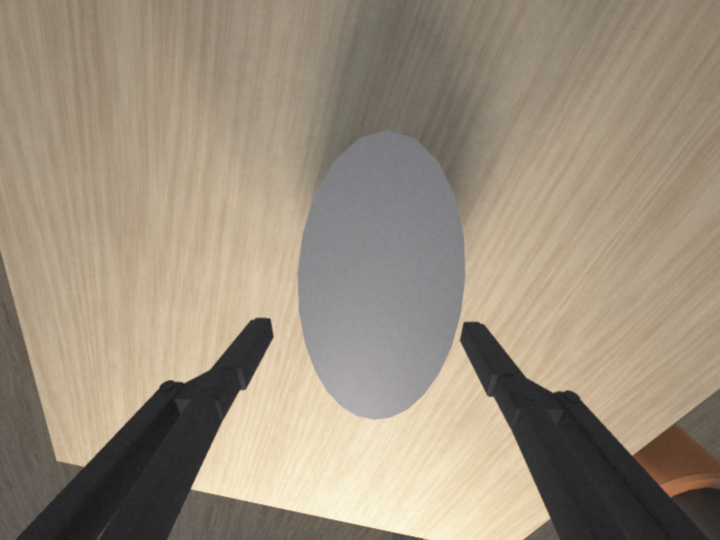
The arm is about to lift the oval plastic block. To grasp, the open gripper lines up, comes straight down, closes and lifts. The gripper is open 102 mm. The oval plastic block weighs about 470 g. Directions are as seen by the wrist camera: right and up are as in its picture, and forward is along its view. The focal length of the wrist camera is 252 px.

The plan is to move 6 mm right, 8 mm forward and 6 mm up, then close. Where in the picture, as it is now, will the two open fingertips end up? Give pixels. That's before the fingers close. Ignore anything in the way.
[288, 314] and [466, 317]

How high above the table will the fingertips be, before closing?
39 mm

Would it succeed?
Yes

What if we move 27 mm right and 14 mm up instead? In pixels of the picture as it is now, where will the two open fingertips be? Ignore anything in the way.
[322, 302] and [511, 306]

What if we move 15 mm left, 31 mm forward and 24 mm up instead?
[265, 281] and [418, 283]
